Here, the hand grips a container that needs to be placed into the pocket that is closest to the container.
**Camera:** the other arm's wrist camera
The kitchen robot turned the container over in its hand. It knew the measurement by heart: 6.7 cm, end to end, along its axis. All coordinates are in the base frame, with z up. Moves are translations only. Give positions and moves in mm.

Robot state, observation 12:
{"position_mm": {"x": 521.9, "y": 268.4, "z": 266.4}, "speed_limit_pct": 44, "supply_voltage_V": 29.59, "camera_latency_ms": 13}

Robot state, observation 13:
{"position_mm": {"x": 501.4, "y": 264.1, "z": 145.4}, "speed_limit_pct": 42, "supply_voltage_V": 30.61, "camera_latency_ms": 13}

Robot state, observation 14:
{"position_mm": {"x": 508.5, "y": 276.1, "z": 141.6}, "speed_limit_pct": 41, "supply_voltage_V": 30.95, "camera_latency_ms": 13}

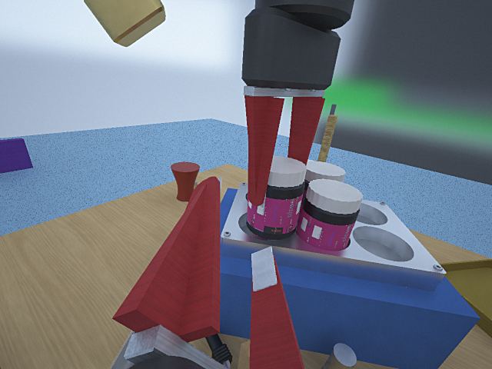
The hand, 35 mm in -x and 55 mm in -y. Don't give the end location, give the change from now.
{"x": -35.0, "y": -55.0, "z": 0.0}
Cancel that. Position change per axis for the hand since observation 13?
{"x": 7.1, "y": 12.0, "z": -3.8}
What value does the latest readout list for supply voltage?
30.95 V
